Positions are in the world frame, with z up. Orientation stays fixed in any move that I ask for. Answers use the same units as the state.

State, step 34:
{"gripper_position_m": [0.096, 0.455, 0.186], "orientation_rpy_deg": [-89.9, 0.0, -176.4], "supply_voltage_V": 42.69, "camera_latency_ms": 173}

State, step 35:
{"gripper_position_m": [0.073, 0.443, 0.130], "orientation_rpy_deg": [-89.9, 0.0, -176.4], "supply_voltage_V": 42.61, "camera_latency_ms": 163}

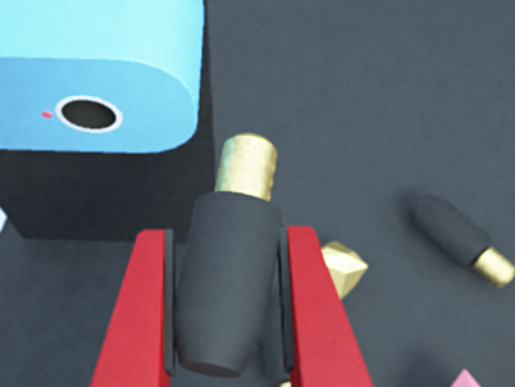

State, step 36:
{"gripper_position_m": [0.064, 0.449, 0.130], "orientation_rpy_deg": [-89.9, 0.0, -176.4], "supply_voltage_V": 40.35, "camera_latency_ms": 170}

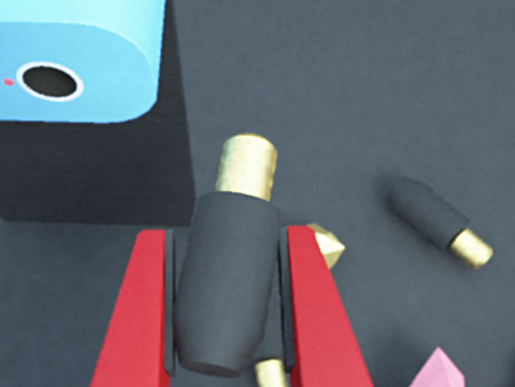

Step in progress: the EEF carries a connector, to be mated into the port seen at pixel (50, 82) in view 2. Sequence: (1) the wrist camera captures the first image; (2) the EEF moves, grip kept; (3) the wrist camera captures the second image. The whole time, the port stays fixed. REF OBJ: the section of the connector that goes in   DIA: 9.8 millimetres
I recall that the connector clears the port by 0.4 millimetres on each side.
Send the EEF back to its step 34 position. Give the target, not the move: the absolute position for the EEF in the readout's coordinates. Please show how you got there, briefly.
Now at [0.064, 0.449, 0.130]
Move by [0.032, 0.006, 0.056]
x: 0.064 + 0.032 = 0.096
y: 0.449 + 0.006 = 0.455
z: 0.130 + 0.056 = 0.186
Final answer: [0.096, 0.455, 0.186]
